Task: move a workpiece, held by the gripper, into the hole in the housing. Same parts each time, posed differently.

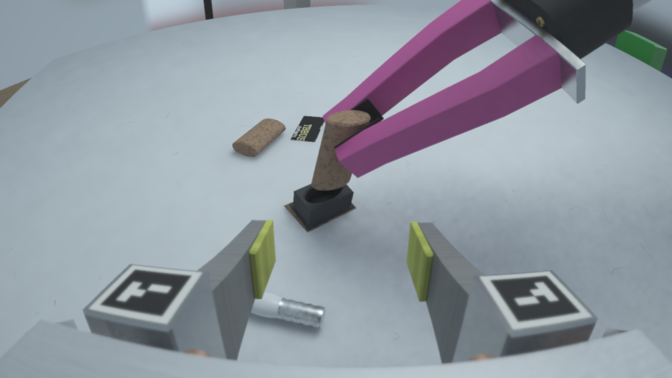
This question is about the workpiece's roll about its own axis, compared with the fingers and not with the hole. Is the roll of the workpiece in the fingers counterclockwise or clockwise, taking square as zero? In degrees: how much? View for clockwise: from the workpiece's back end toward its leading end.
18° counterclockwise
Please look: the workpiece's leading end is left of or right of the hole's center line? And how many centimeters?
0.32 cm right
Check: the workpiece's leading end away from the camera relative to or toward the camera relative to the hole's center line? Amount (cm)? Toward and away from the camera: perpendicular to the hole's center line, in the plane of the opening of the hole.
0.53 cm toward
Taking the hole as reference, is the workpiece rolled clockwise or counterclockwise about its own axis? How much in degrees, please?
2° clockwise
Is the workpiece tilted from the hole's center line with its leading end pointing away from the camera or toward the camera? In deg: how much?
6° toward

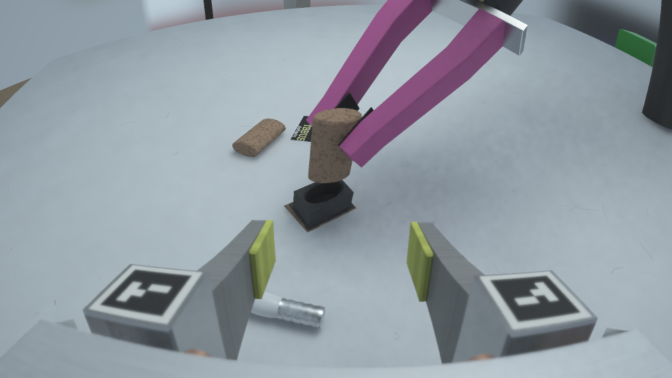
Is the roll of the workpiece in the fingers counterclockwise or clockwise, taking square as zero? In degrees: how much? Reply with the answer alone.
24° clockwise
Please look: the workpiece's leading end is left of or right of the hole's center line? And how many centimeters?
0.17 cm right
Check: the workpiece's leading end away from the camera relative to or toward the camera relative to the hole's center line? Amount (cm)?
0.27 cm away
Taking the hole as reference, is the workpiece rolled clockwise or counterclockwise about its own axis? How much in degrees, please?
17° clockwise
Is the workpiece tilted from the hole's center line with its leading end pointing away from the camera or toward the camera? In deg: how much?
0°

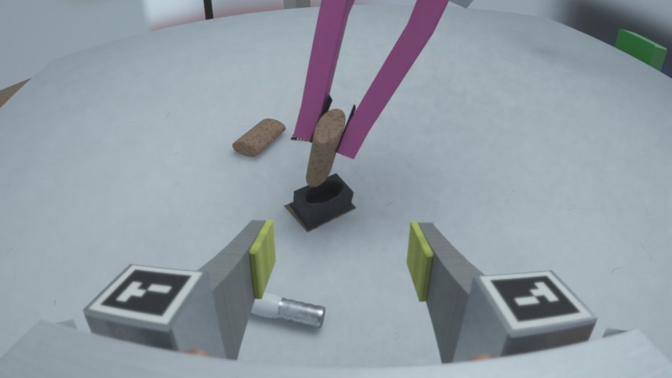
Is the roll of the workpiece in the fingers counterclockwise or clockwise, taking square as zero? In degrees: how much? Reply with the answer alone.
4° clockwise
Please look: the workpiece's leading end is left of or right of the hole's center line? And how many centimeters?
0.46 cm left
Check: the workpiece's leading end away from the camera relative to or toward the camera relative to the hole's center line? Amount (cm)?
0.62 cm away
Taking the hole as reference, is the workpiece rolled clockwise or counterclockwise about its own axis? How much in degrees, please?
33° counterclockwise
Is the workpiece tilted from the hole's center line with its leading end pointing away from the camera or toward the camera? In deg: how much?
14° away

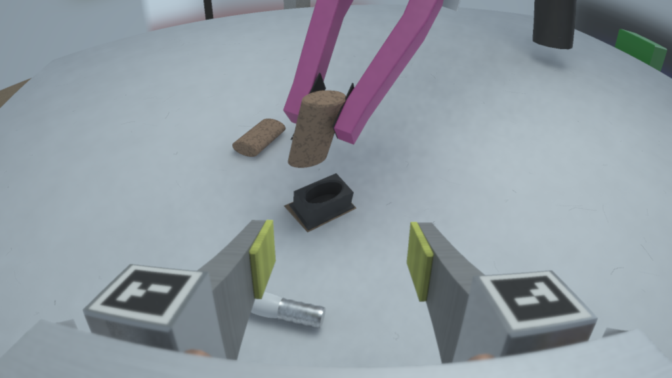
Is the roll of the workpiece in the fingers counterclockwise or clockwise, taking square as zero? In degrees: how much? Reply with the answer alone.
32° clockwise
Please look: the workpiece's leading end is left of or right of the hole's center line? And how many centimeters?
1.21 cm left
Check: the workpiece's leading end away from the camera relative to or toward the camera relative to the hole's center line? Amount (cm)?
0.52 cm away
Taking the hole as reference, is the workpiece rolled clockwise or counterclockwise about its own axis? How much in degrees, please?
1° clockwise
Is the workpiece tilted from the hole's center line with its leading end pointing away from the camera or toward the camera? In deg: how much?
0°

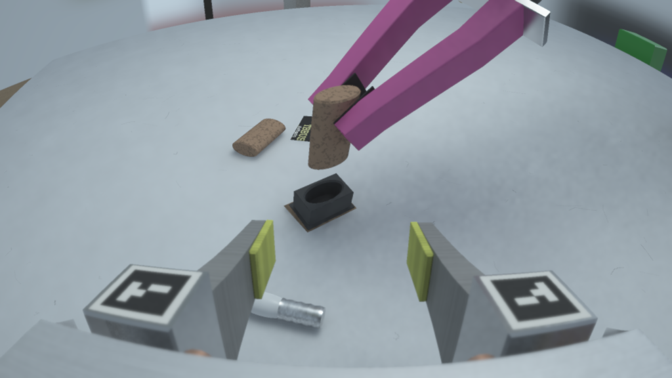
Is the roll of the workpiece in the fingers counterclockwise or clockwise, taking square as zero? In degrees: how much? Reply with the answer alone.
0°
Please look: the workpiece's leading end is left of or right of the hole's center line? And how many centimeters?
0.00 cm
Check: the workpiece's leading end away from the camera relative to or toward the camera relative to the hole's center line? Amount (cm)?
0.00 cm
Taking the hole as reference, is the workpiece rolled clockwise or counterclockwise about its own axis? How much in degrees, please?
0°
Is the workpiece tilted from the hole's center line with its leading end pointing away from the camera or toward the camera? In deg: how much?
0°

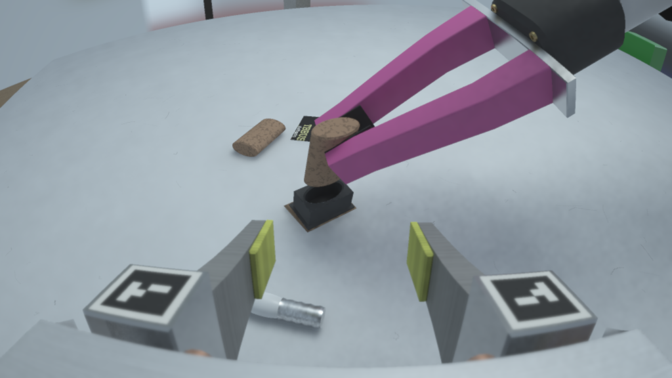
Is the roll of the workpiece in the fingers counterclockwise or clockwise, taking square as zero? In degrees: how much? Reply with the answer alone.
14° counterclockwise
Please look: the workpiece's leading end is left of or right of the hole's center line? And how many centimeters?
0.12 cm left
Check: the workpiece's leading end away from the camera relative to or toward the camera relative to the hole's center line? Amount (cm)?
0.16 cm away
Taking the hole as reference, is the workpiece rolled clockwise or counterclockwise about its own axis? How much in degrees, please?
8° clockwise
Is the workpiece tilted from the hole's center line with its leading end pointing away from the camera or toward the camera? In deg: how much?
10° away

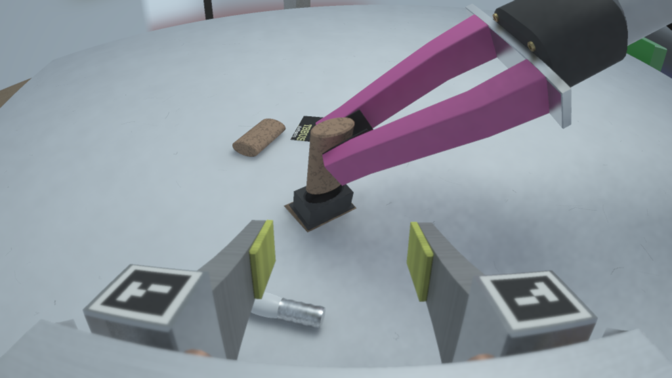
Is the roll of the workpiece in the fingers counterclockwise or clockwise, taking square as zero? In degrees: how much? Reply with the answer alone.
26° counterclockwise
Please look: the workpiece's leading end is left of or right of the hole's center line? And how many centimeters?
0.01 cm right
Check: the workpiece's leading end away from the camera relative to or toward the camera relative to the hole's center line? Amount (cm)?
0.01 cm away
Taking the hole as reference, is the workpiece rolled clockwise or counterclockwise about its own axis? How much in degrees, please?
0°
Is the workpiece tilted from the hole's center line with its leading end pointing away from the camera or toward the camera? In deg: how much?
0°

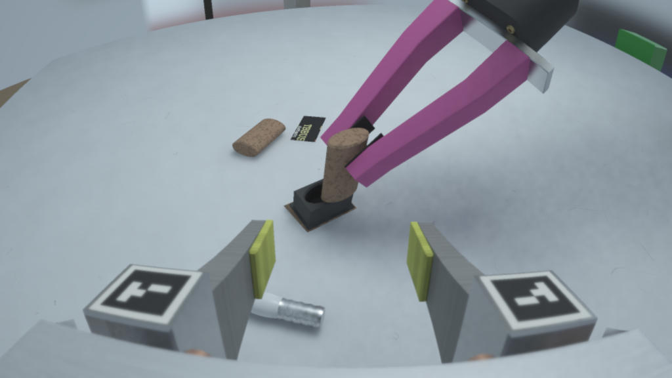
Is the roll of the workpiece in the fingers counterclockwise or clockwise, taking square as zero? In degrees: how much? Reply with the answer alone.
1° counterclockwise
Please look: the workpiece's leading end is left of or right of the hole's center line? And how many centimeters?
0.96 cm right
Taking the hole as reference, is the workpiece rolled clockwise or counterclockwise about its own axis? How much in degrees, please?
1° counterclockwise
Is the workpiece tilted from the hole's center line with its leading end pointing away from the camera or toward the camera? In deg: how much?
0°
